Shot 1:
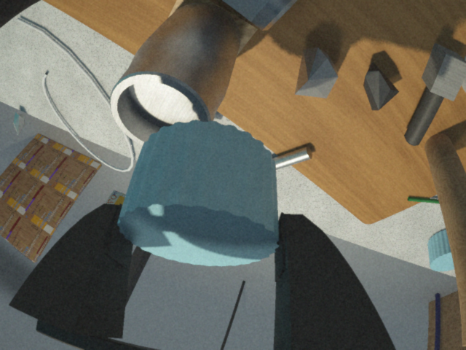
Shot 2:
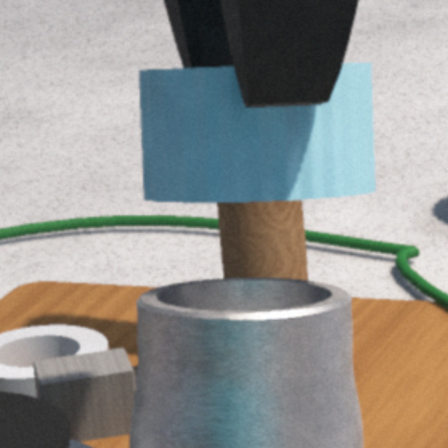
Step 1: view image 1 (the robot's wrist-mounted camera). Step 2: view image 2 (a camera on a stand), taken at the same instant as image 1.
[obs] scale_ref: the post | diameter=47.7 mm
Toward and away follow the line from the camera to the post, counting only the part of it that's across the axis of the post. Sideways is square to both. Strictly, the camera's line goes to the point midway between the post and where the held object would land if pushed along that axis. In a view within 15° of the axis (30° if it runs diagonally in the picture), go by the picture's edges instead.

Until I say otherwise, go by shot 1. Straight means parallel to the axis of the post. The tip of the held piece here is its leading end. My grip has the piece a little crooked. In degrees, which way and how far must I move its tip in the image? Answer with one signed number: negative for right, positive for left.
-4.3°
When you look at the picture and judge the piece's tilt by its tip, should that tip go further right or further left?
The tip should go further right.
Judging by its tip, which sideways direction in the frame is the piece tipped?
Left
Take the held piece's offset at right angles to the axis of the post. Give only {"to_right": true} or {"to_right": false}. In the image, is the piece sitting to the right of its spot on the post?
{"to_right": true}
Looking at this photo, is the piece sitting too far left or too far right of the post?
It's sitting too far right.
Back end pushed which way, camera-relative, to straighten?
Away from the camera.
